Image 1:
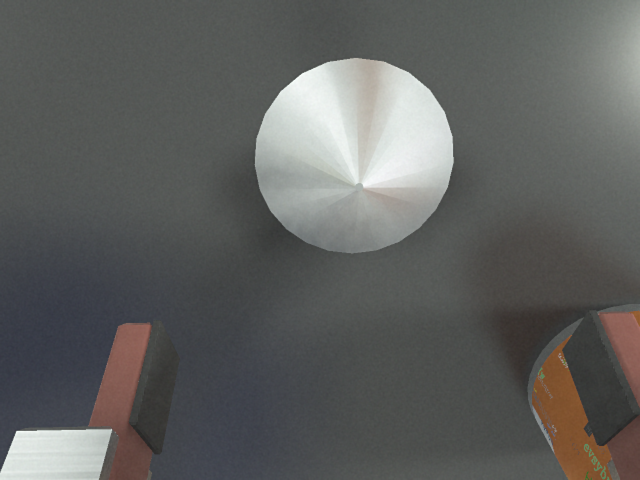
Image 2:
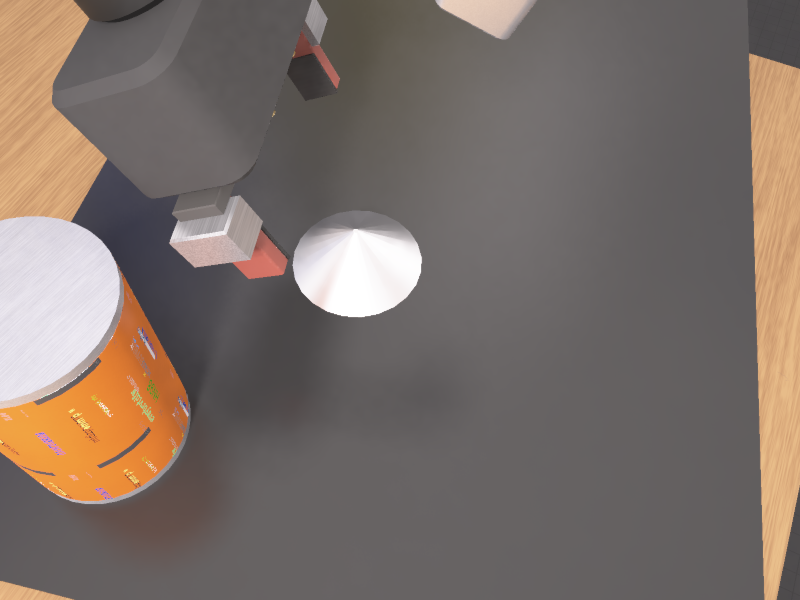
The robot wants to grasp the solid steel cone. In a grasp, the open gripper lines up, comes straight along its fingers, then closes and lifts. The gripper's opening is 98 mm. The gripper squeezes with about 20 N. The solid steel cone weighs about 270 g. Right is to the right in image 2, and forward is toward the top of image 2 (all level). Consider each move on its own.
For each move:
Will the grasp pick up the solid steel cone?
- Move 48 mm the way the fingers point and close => No.
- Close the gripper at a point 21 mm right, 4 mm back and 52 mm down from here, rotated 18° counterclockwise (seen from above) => No.
